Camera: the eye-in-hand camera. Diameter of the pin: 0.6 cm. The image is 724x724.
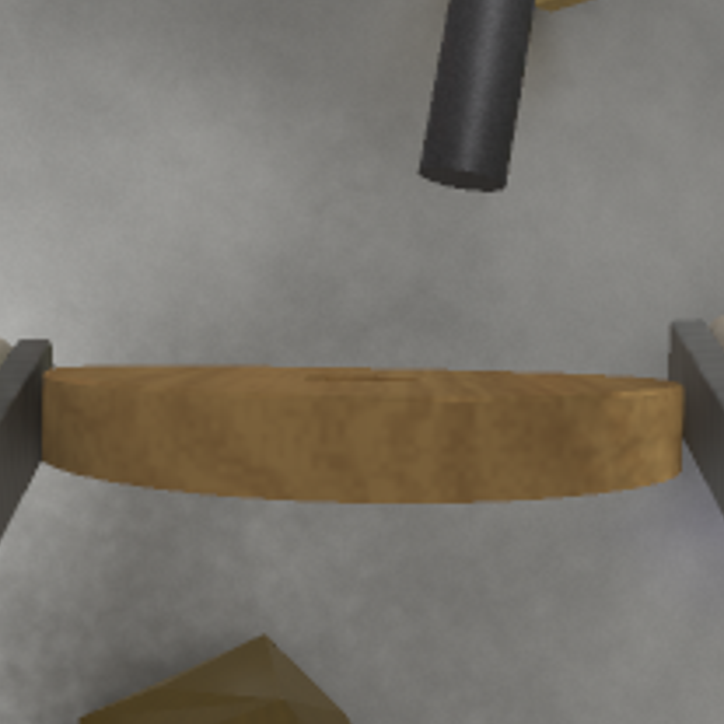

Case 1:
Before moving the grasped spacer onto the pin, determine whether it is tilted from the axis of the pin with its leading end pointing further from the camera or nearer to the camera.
Nearer
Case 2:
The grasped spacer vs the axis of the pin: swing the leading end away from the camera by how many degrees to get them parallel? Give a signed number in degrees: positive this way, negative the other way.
+7
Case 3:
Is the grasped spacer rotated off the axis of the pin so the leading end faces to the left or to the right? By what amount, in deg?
Left, 9°
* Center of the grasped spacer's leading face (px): [363, 379]
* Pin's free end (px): [462, 180]
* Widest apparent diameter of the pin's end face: 88 px
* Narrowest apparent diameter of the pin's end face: 19 px
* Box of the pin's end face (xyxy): [418, 167, 505, 191]
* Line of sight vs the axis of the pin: 78°
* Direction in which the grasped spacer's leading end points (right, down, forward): [0.02, -0.99, 0.16]
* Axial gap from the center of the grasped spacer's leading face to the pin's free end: 14.5 mm
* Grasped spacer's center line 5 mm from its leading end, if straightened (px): [348, 454]
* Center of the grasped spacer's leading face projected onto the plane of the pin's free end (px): [402, 165]
